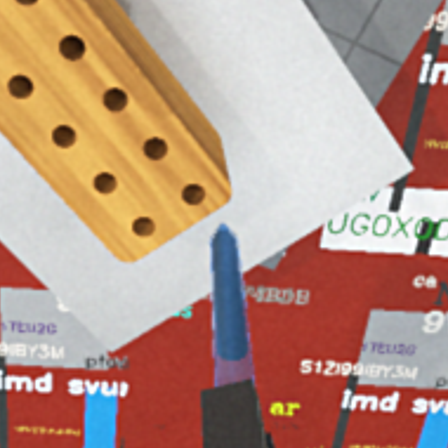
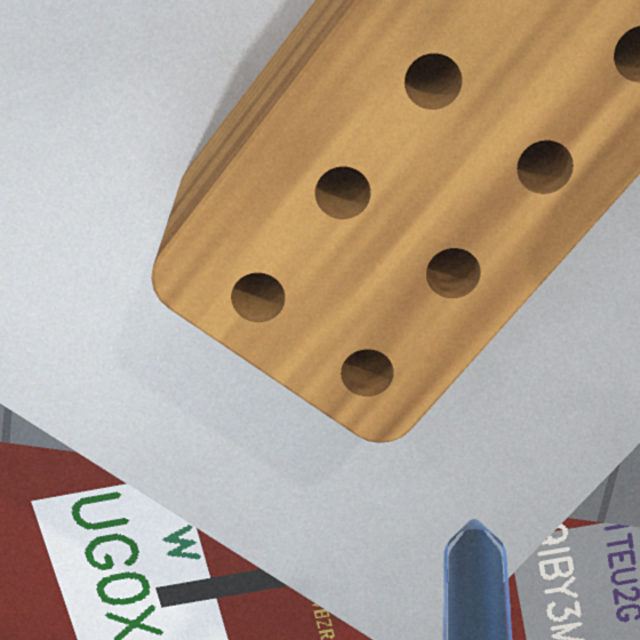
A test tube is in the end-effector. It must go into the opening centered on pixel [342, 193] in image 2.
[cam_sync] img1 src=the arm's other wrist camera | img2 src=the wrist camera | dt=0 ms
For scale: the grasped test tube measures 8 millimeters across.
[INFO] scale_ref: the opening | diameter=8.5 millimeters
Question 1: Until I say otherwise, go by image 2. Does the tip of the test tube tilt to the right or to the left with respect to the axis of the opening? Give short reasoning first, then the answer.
Tip at (474, 525)
20 mm back along its center line: (476, 617)
If it were straight, that would be at (492, 619)
The difference has a component of 15.5 px to the left
At about 8.46 px/mm, that's 15.5 / 8.46 = 1.8 mm
Its rear end leans asin(1.8 / 20) = 5° that way, so its tip points to the right
=> right
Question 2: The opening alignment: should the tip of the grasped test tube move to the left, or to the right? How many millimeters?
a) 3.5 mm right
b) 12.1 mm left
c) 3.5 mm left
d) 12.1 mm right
b
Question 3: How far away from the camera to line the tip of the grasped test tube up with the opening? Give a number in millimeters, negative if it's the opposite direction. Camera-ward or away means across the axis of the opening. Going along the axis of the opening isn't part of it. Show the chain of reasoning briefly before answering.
Image 2: tip at (474, 525), opening at (342, 193)
Image 1: tip at (222, 225), opening at (105, 183)
Let g be the gap along the axis, d the offset away from image 2's camera, and s the offset to the right in image 2
s ≈ 12.1 mm
In image 2 it looks 44.9 mm out along the axis: 0.32 g + 0.94 d - 0.09 s = 44.9
In image 1 it looks 5.5 mm out along the axis: 0.47 g - 0.07 d - 0.88 s = 5.5
Solving: g = 39.6 mm, d = 35.4 mm
=> -35.4
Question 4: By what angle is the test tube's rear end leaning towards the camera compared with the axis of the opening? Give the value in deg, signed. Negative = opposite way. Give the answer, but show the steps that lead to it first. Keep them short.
Tip at (474, 525)
20 mm back along its center line: (476, 617)
If it were straight, that would be at (492, 619)
The difference has a component of 3.7 px nearer to the camera
At about 6.96 px/mm, that's 3.7 / 6.96 = 0.5 mm
Its rear end leans asin(0.5 / 20) = 1° that way, so its tip points further from the camera
=> 1
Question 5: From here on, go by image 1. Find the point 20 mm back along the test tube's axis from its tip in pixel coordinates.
(226, 274)
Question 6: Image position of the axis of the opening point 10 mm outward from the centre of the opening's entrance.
(102, 197)
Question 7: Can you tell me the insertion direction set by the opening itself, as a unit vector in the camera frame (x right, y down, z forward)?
[0.00, -0.37, 0.93]
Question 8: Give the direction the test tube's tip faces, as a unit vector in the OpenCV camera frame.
[0.04, -0.45, 0.89]
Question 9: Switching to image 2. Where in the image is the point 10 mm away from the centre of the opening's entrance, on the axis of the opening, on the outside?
(343, 215)
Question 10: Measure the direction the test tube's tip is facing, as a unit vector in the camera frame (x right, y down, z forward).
[0.09, -0.35, 0.93]
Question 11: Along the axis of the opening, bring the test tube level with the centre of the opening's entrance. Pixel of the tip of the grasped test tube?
(447, 388)
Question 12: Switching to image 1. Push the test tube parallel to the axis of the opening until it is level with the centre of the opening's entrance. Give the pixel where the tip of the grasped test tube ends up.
(212, 163)
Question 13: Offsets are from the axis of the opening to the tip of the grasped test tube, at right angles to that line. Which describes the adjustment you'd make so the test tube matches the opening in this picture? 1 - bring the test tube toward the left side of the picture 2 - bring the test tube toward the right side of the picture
1
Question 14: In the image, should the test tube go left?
Yes
